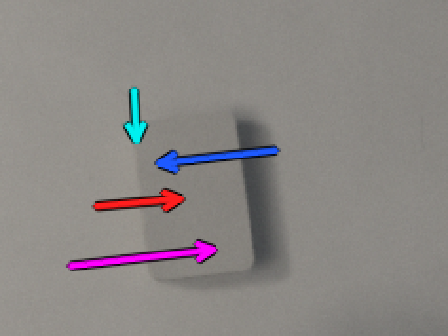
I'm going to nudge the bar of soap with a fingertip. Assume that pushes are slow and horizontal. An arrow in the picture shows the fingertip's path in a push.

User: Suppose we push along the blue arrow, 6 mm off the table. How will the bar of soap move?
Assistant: It slides, and turns counterclockwise by about 40° (seen from above).
